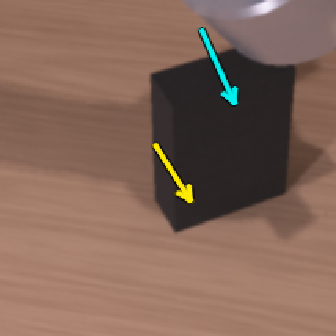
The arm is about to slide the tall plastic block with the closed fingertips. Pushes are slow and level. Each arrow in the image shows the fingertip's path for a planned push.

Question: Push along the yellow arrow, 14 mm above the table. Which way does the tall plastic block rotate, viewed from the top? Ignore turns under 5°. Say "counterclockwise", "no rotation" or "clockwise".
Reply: counterclockwise
